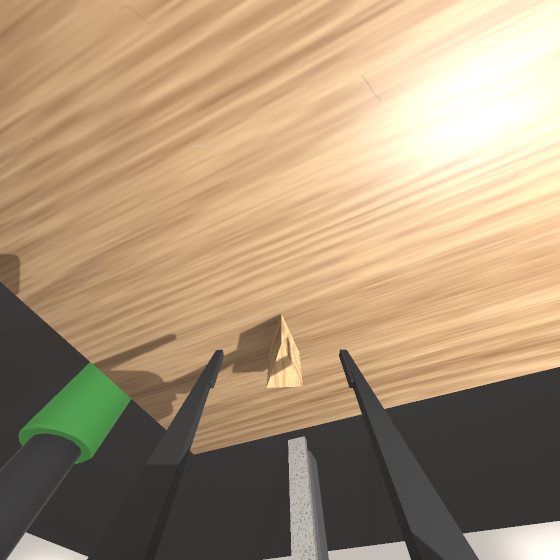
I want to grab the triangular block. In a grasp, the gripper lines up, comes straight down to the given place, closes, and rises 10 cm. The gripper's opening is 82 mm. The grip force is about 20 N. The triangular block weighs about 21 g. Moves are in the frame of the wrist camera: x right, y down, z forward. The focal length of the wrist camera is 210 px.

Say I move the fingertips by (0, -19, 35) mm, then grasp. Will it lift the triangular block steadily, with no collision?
No.

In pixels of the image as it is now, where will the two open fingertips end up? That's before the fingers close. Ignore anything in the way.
(234, 317) and (328, 316)

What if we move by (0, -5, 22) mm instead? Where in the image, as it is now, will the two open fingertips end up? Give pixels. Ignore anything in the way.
(231, 337) and (332, 336)

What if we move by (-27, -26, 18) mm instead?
(195, 311) and (299, 311)
